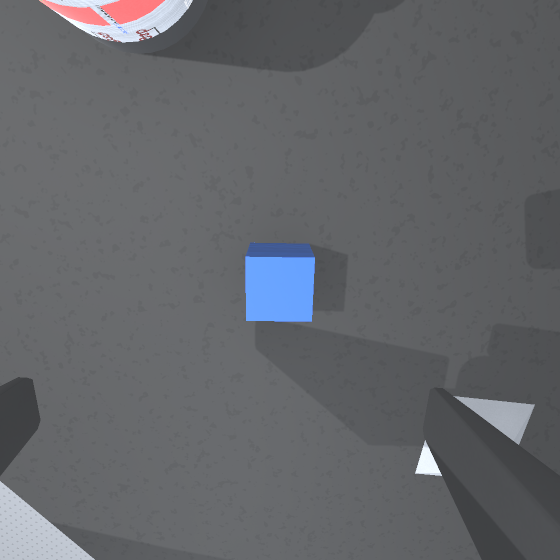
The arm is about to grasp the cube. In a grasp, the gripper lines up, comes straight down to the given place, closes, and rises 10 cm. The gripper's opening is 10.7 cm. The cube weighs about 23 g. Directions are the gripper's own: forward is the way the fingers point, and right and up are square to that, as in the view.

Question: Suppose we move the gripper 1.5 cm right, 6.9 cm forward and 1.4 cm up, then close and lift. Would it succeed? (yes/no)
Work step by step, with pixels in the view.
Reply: Open fingertips: (164, 278) and (402, 285)
Their height above the table: 2.3 cm
Way in: clear.
The fingers overlap it by 0.6 cm from their tips.
Width at the pads: 2.9 cm
Once gripped, the pads press on it head-on.
Weight: about 23 g
Center of mass: (279, 280), 0.2 cm horizontally from the middle of where it's gripped
The pads can hold that.
Answer: yes

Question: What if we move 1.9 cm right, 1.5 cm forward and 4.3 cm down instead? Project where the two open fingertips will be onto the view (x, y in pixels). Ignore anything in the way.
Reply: (141, 479) and (443, 485)
